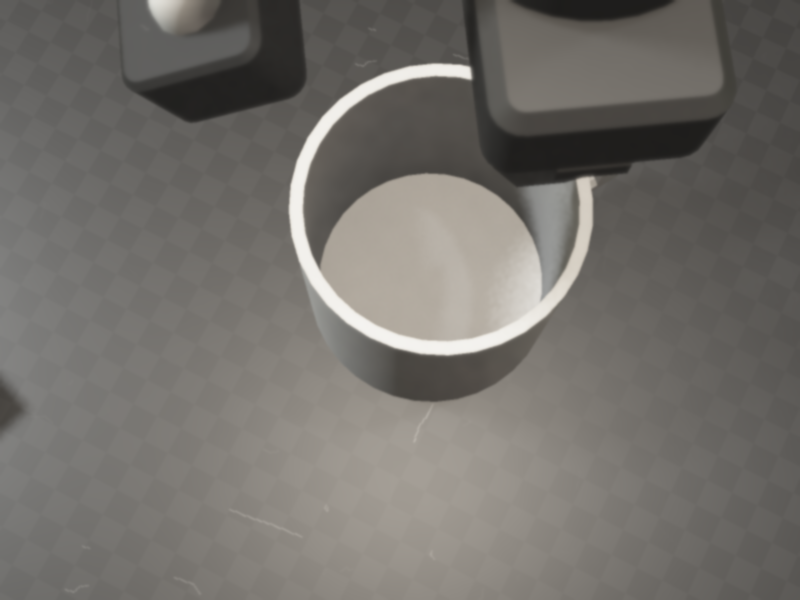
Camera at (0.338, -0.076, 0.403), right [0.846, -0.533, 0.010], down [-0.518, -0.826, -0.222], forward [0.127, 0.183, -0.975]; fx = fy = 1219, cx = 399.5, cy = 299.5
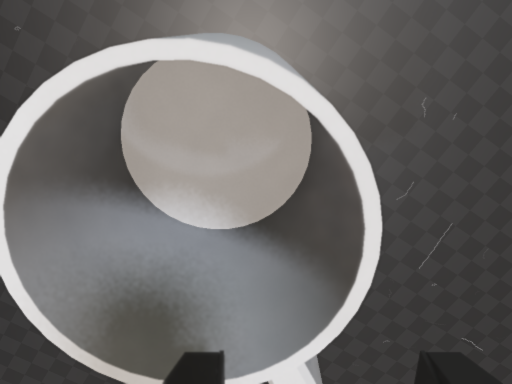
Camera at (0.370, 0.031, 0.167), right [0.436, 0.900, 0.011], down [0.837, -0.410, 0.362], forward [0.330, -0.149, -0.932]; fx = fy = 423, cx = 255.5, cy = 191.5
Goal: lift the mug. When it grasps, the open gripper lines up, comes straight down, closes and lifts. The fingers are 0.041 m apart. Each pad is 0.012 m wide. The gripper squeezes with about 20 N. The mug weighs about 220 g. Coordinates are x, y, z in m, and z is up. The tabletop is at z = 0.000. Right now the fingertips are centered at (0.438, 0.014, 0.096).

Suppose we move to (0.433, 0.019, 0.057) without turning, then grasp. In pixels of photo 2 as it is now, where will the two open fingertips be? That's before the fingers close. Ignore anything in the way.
(241, 252) and (379, 253)

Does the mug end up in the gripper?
Yes.

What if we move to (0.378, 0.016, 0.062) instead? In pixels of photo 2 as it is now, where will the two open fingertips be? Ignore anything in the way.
(124, 89) and (294, 90)

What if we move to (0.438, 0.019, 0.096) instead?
(247, 363) and (439, 363)
